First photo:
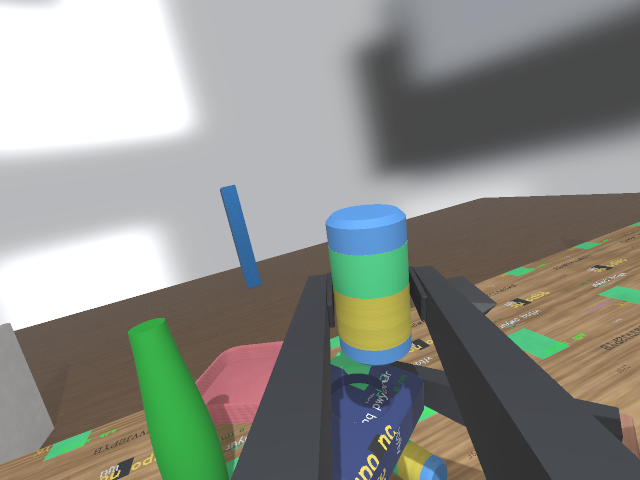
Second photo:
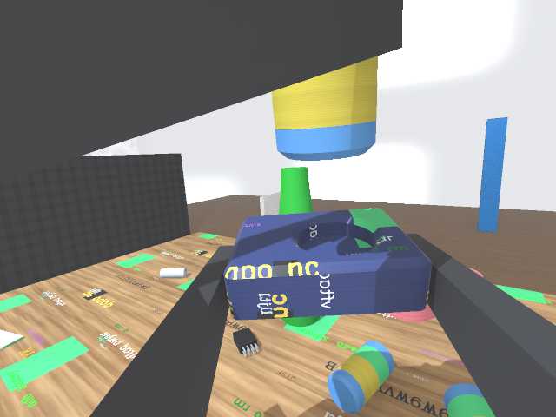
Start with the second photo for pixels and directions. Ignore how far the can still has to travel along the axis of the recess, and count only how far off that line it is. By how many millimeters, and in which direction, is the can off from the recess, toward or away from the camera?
12.7 mm toward the camera
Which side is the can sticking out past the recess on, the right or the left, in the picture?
left
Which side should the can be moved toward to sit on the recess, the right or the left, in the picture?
right
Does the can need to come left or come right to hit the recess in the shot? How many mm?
Right, 2.5 mm
